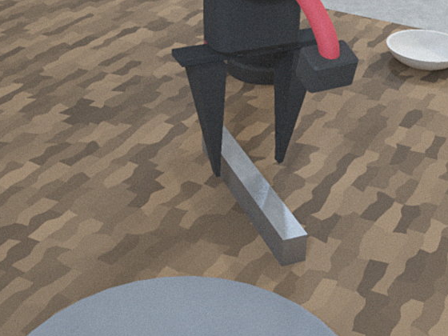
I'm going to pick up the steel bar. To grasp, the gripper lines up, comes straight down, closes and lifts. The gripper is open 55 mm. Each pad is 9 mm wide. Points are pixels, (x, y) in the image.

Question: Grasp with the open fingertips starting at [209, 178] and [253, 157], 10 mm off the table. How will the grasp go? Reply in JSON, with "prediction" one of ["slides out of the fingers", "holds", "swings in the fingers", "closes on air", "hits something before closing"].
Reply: {"prediction": "swings in the fingers"}
